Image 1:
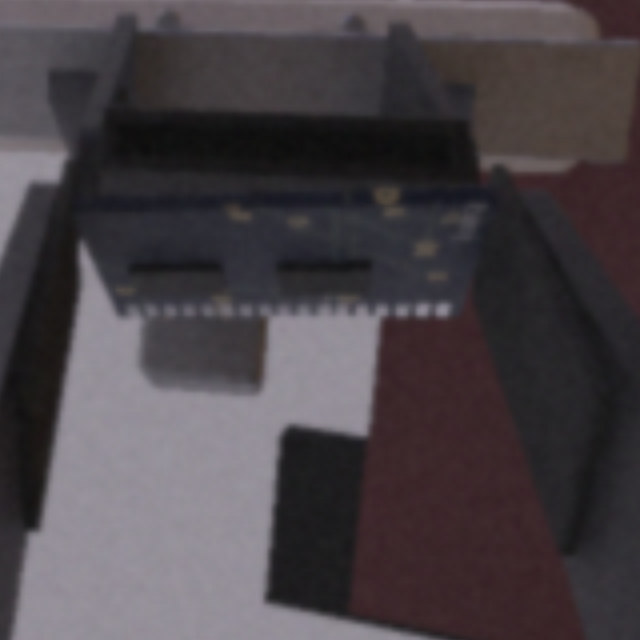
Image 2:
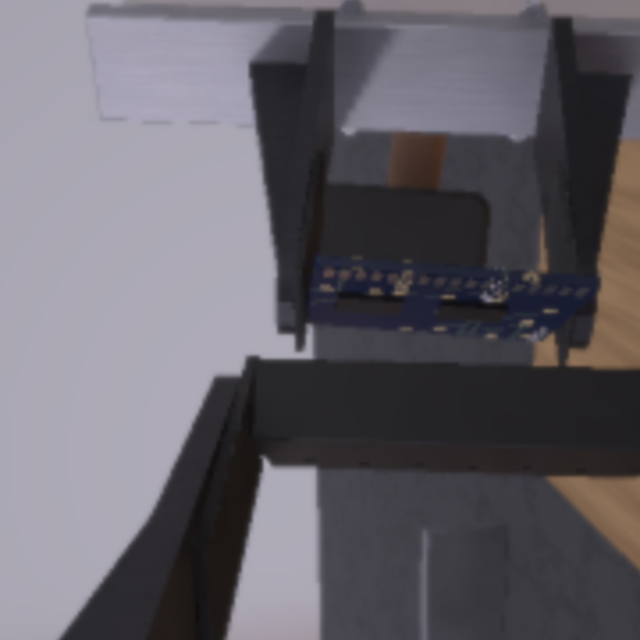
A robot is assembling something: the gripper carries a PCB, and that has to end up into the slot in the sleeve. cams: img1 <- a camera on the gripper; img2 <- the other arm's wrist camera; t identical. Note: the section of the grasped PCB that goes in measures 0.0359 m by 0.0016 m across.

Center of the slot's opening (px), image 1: (282, 142)
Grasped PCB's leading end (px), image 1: (284, 310)
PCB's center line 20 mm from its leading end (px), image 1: (279, 242)
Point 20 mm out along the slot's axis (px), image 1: (298, 55)
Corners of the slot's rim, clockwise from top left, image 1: (118, 121), (452, 133), (452, 164), (116, 151)
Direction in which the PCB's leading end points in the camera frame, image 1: [0.18, 0.34, 0.92]
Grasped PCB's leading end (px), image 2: (458, 271)
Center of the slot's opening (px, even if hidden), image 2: (452, 438)
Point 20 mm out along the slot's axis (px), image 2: (443, 459)
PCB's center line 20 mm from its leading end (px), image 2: (434, 311)
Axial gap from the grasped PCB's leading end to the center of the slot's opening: 3.5 mm
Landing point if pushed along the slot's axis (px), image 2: (460, 263)
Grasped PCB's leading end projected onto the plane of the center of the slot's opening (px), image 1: (282, 320)
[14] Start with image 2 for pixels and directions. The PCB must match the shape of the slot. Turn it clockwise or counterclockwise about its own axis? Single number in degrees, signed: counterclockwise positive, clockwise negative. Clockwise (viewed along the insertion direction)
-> -1
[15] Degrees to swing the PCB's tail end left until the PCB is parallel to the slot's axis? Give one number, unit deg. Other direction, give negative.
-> -6
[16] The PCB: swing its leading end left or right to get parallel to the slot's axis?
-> Left
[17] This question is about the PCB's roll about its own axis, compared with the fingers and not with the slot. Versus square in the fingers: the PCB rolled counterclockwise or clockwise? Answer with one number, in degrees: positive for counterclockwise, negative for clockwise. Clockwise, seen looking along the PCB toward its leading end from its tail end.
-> 0
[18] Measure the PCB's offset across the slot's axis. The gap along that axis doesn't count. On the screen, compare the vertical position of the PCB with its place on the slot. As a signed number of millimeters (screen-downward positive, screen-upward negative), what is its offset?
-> -21.5 mm
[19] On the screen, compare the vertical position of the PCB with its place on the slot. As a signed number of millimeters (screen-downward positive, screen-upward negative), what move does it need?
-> +21.5 mm
